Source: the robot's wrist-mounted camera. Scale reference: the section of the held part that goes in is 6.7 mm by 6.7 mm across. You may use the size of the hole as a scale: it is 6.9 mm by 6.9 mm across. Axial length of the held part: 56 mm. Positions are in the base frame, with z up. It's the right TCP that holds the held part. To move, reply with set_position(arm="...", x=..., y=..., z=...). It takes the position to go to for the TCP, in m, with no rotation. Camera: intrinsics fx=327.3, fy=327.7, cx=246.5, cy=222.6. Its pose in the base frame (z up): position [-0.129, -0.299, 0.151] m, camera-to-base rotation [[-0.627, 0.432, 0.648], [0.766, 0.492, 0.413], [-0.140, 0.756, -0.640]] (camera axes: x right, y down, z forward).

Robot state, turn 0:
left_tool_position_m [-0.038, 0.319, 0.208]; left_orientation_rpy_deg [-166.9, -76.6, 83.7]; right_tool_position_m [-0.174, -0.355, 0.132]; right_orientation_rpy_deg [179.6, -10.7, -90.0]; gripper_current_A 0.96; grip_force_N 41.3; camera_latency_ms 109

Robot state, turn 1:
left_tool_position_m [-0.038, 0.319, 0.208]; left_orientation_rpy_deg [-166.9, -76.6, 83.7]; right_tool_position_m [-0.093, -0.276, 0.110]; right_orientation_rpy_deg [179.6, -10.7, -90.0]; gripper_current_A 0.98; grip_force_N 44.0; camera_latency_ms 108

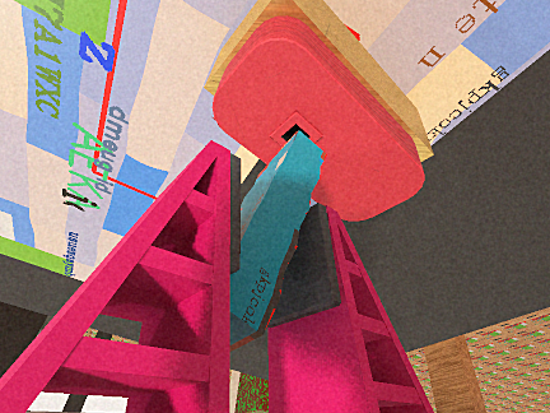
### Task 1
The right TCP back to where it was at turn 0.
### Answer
set_position(arm="right", x=-0.174, y=-0.355, z=0.132)
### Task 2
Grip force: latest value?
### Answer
44.0 N
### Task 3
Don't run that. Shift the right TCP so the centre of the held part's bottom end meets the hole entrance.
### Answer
set_position(arm="right", x=-0.081, y=-0.267, z=0.083)
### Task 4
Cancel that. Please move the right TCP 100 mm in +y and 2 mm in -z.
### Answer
set_position(arm="right", x=-0.093, y=-0.176, z=0.108)
